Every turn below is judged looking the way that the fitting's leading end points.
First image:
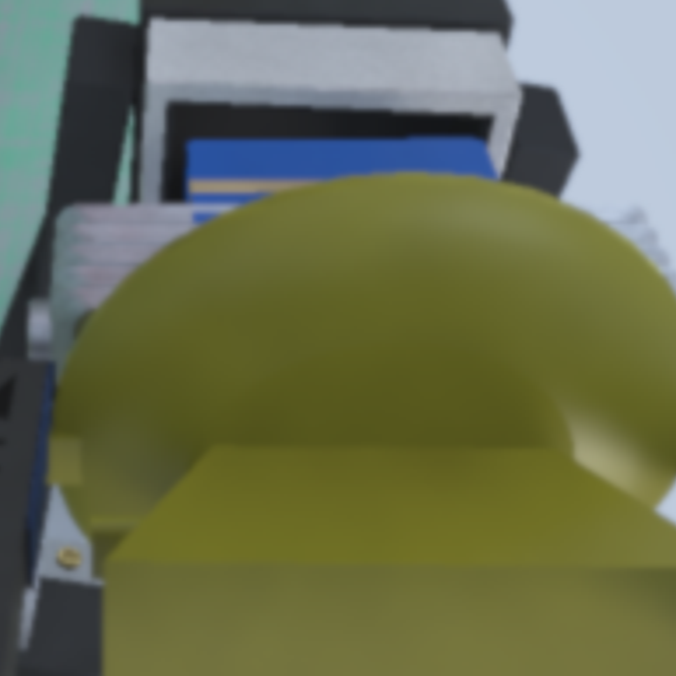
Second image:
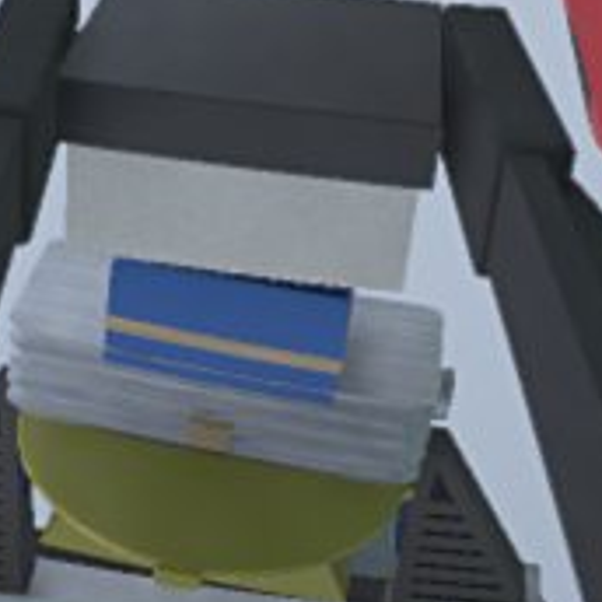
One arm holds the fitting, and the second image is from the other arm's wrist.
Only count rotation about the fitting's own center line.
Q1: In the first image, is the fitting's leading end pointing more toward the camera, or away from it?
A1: Away
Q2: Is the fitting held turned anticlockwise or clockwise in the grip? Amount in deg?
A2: Anticlockwise, 2°
